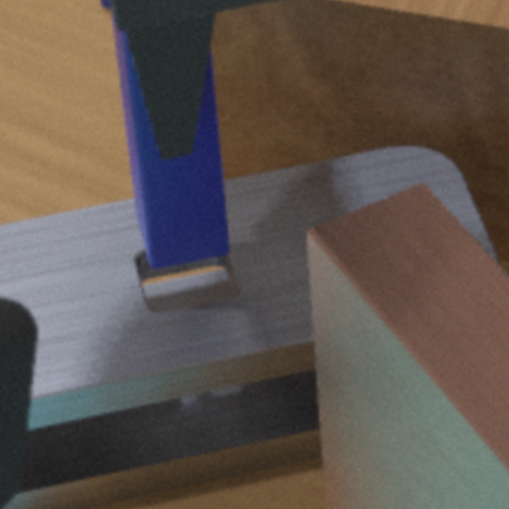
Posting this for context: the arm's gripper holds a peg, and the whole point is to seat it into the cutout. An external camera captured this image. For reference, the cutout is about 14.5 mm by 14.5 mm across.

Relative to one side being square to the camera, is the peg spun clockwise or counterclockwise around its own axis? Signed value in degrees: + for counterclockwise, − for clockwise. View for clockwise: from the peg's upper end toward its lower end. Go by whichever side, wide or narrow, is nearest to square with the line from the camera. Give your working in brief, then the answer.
Across its lower end, its midline runs from [149, 244] to [217, 230]
Square to the camera, that would run from [148, 241] to [218, 233]
So it's rolled about 7° counterclockwise
Answer: 7
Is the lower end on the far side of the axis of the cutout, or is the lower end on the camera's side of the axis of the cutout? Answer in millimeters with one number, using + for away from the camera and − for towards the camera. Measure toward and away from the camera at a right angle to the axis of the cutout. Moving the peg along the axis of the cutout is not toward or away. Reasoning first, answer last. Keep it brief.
Lower end at [183, 237], cutout at [186, 273]
Gap along the axis ≈ 8.4 mm
Pushed straight in, it lands at [187, 276]
Its miss has a component of 3.3 px towards the camera
Scale that way ≈ 4.34 px/mm
Offset = 3.3 / 4.34 = 0.8 mm
Answer: -0.8
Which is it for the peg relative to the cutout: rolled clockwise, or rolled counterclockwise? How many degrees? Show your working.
Across its lower end, its midline runs from [149, 244] to [217, 230]
Matched to the cutout, that would run from [149, 244] to [217, 230]
So it's rolled about 0°
Answer: 0 deg
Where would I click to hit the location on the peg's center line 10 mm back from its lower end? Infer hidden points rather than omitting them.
[178, 191]
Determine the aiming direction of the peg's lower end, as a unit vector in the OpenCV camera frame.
[0.04, 0.77, 0.63]
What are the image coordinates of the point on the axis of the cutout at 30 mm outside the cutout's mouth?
[171, 129]
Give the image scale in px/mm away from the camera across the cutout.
4.3
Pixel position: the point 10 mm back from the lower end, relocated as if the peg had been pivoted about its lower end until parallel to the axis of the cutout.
[178, 190]
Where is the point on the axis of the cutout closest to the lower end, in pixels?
[182, 234]
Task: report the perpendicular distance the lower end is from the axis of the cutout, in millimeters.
0.8
